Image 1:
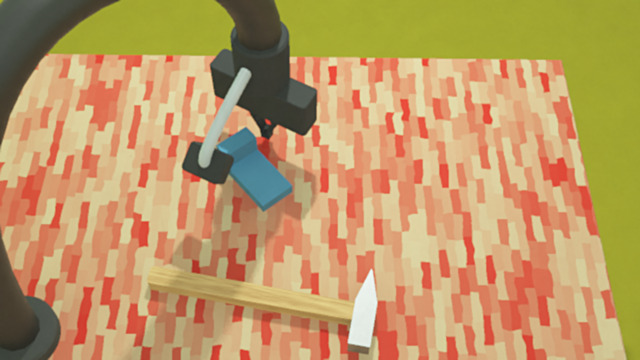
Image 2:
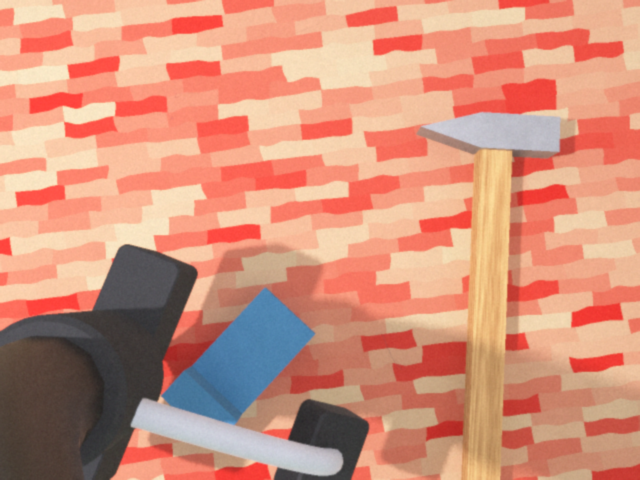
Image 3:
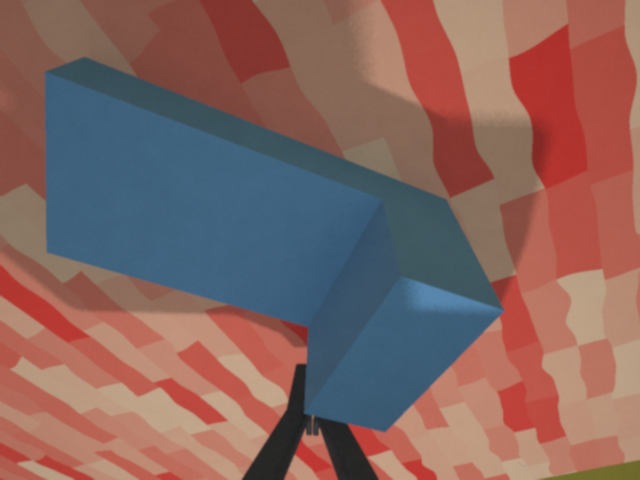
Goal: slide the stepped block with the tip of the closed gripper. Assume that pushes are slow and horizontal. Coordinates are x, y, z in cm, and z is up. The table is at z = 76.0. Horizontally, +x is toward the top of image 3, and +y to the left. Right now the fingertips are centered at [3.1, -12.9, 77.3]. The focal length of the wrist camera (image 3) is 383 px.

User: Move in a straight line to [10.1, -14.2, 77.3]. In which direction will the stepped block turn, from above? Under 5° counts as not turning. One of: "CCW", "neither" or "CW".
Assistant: CCW

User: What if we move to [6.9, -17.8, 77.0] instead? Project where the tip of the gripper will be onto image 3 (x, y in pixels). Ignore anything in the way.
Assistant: [476, 292]

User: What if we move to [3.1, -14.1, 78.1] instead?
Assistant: [349, 397]
